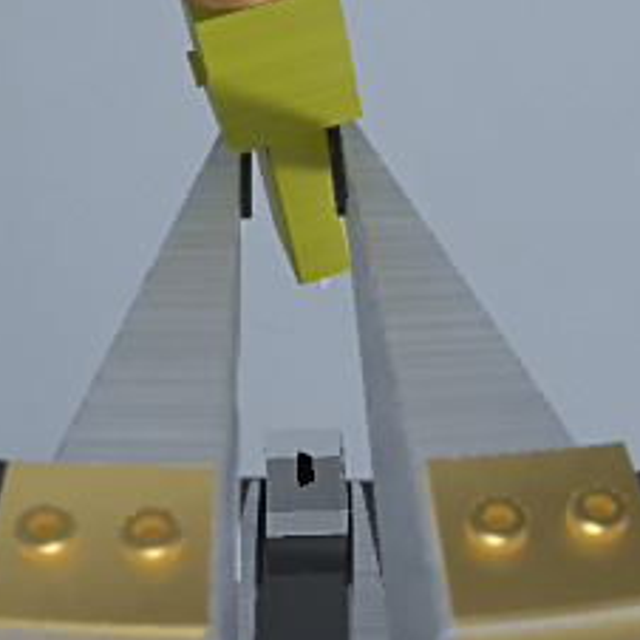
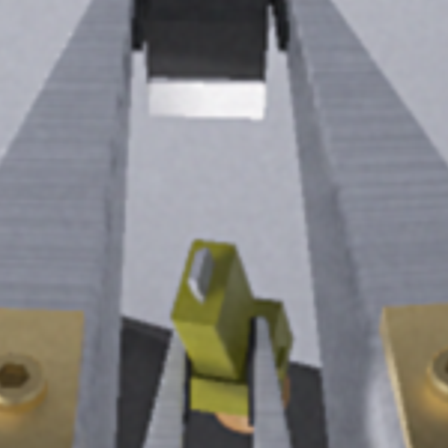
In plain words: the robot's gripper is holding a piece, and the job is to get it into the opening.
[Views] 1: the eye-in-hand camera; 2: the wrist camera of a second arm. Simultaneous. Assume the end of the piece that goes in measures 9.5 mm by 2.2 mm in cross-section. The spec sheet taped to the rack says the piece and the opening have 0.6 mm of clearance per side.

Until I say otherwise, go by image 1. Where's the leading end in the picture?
(319, 276)

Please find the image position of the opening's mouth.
(305, 468)

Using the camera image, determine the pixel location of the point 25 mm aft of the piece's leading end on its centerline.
(292, 159)

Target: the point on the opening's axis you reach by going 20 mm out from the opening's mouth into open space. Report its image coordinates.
(306, 404)

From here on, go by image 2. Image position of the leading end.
(196, 265)

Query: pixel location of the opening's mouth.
(207, 52)

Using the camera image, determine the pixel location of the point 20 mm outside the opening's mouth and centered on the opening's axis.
(207, 122)

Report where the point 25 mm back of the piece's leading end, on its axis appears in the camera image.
(219, 317)

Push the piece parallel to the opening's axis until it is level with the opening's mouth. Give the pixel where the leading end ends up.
(196, 93)

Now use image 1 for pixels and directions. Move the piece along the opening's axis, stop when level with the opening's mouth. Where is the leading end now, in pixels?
(314, 496)

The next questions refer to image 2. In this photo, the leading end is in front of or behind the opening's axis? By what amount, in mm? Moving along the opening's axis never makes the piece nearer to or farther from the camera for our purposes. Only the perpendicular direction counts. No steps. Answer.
8.0 mm in front

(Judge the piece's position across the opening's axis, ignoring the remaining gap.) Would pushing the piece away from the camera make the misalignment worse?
No

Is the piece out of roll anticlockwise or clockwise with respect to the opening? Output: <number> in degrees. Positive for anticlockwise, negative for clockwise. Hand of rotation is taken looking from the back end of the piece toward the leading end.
12

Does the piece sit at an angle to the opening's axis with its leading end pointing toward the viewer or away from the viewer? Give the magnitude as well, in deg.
2 degrees away

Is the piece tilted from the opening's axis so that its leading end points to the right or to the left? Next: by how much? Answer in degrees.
11 degrees left

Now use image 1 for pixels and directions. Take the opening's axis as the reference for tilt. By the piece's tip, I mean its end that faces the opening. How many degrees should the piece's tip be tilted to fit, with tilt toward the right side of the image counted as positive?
-11°

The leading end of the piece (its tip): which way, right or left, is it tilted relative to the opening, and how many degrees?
Right, 11°
